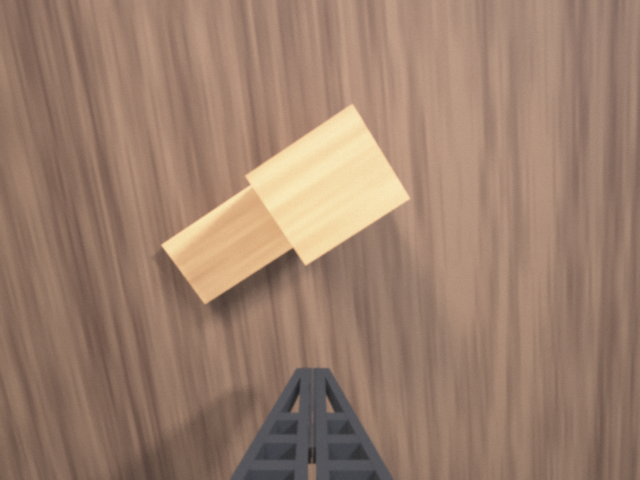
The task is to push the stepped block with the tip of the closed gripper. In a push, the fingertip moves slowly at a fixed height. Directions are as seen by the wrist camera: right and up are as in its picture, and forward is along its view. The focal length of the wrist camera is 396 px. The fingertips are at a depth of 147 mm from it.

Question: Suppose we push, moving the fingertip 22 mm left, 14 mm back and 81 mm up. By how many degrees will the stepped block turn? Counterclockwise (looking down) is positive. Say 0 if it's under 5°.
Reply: -32

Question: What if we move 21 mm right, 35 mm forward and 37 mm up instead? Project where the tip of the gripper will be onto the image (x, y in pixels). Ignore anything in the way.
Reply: (359, 269)

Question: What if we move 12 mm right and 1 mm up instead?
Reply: (344, 372)
